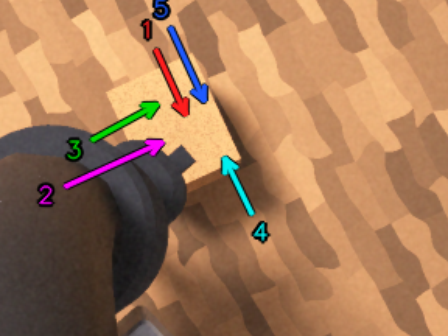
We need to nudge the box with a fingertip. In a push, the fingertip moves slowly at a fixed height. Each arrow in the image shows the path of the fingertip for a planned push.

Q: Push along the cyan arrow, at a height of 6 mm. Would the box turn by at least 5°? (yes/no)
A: yes
